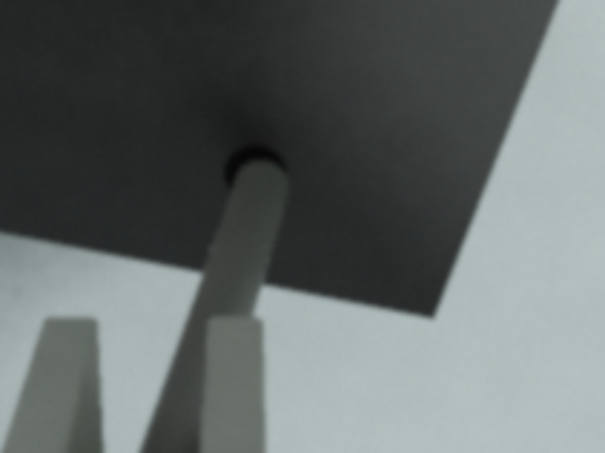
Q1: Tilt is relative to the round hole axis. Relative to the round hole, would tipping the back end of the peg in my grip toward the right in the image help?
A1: Yes
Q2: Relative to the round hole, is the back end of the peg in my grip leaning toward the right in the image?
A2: No
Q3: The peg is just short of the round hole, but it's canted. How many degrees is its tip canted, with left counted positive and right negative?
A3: -9°
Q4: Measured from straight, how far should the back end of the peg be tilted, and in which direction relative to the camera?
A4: 3°, away from the camera
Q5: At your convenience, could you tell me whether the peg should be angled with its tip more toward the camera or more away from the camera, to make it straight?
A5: Toward
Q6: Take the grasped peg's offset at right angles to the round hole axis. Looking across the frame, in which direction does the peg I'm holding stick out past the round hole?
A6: To the right.
